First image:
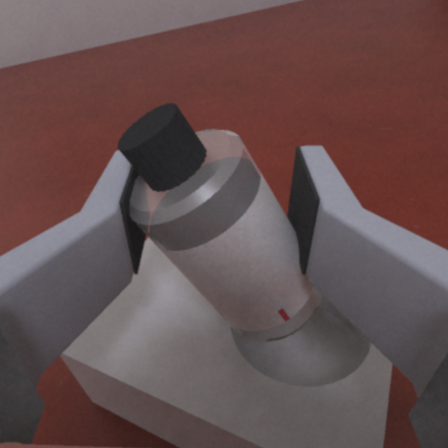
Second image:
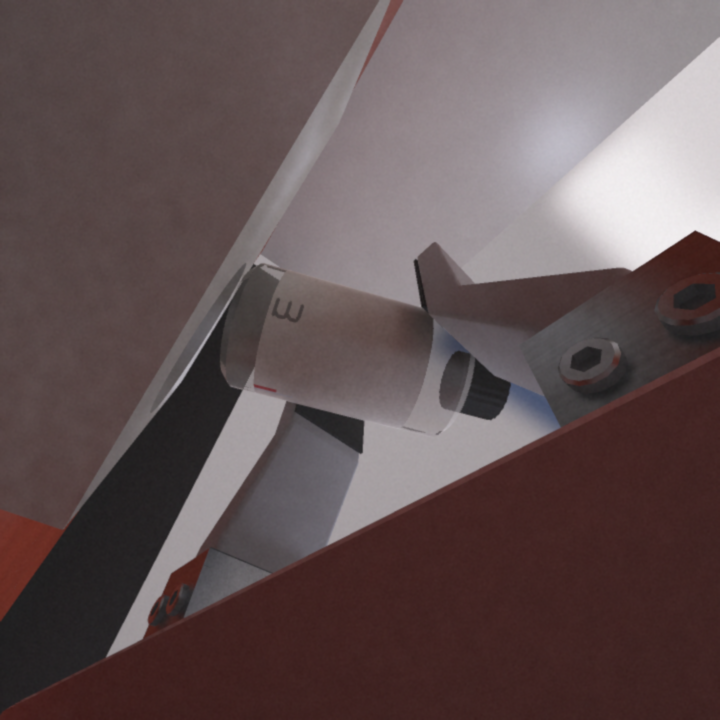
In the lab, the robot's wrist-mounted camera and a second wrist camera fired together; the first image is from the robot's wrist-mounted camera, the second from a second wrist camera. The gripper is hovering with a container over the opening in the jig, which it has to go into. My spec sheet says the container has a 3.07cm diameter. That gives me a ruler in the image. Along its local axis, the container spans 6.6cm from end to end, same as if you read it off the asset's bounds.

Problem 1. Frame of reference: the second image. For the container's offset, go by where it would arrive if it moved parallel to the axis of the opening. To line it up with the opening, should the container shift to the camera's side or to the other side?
the other side
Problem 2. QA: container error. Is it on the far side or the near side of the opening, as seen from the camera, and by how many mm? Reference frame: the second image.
Near side, 0.8 mm
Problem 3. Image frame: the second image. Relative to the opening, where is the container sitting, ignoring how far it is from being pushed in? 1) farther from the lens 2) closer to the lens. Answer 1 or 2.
2
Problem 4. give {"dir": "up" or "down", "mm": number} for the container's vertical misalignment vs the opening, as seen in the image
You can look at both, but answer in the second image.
{"dir": "up", "mm": 7.4}
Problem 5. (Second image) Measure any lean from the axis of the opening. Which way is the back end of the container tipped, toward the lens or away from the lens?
Toward the lens
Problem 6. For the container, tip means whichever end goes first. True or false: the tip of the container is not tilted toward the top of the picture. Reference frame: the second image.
True
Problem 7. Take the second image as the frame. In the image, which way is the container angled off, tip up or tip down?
Tip down
